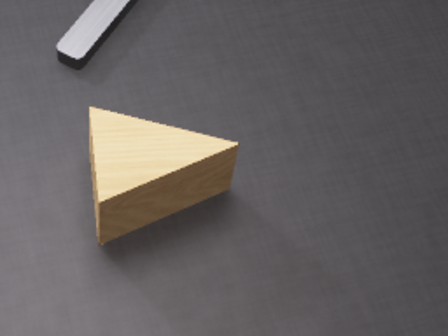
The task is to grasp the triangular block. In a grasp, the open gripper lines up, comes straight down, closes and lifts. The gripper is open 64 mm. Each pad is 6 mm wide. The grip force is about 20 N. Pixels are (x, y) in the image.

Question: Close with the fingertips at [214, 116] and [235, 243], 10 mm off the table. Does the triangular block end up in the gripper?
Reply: Yes
